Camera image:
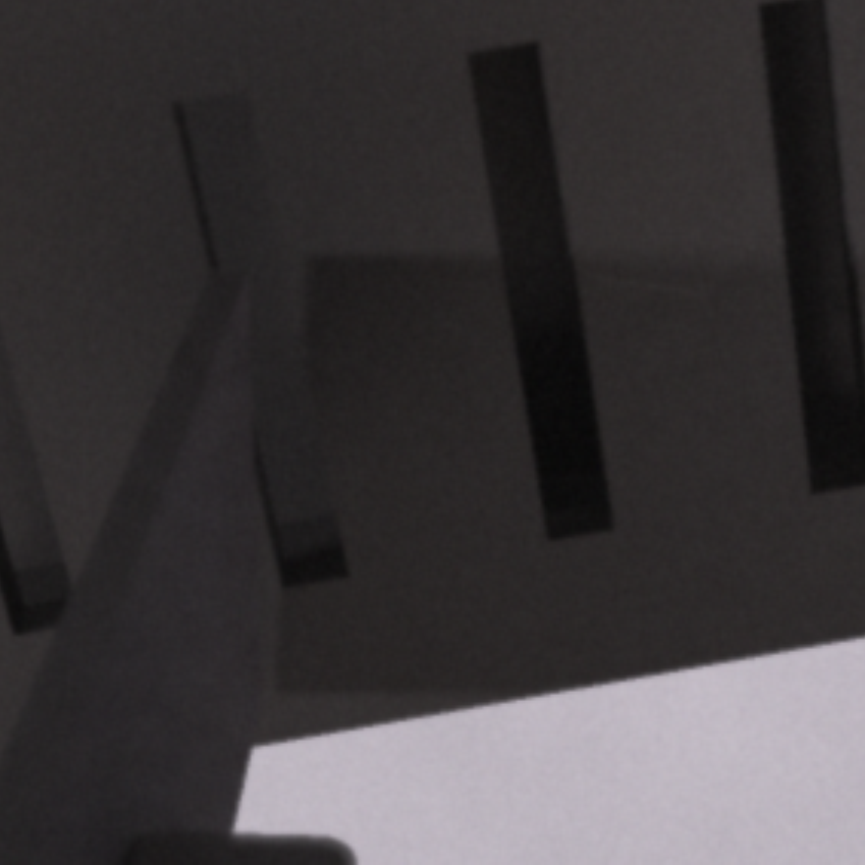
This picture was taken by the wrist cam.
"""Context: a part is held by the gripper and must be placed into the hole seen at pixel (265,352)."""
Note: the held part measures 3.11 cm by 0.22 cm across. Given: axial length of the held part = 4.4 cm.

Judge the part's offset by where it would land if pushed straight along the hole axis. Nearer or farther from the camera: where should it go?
nearer
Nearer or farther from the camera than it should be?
farther
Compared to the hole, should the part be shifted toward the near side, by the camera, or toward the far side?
Toward the near side, 9 mm.
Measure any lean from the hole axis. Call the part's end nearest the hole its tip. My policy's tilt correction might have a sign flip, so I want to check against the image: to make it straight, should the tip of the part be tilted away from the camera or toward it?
The tip should be tilted away from the camera.
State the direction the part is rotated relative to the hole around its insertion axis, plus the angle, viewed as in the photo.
clockwise, 10°
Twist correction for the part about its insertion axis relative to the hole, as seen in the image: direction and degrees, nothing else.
counterclockwise 10°
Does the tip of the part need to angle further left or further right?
Further left
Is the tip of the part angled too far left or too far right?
Too far right
